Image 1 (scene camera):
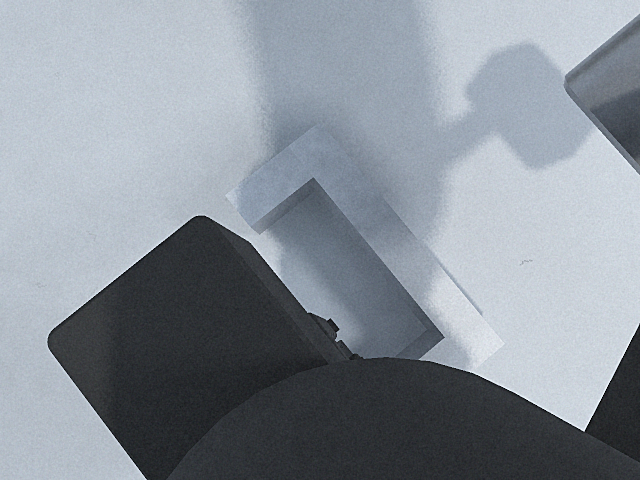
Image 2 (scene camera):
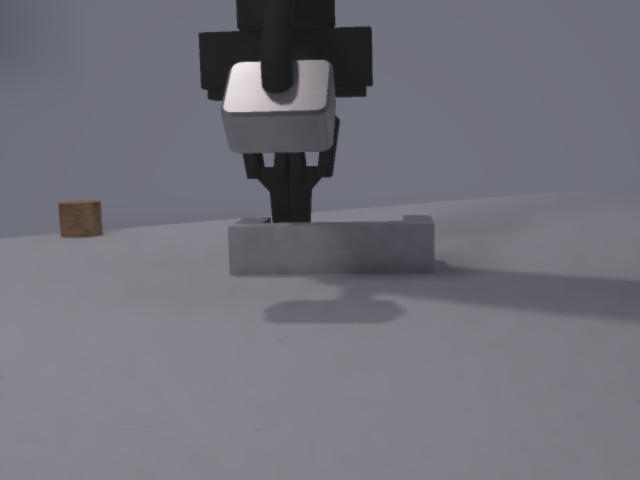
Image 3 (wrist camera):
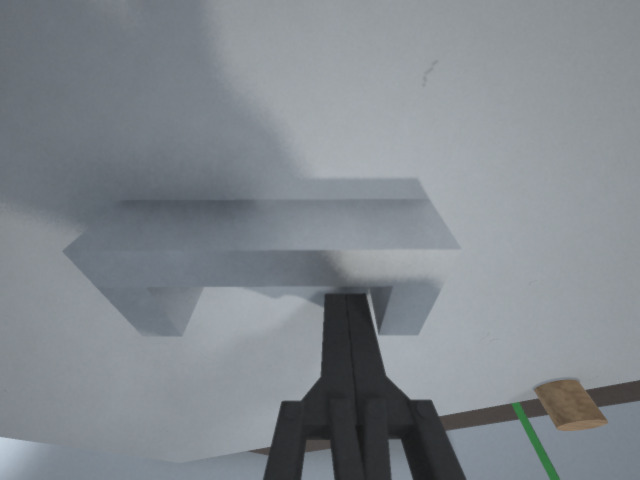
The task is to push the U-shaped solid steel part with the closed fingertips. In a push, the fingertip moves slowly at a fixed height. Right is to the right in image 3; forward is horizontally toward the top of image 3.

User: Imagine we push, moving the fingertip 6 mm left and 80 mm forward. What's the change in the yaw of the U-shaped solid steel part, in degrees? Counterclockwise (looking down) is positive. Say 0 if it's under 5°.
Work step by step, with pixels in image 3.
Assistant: The push goes from (344, 306) to (340, 133).
In image 3, it goes mostly up.
The center of mass is at (275, 258). Projected to the push's height, it's at (278, 244).
The push's line passes right of the center of mass.
Pushing up, right of the center of mass, turns it counterclockwise.
Answer: 40
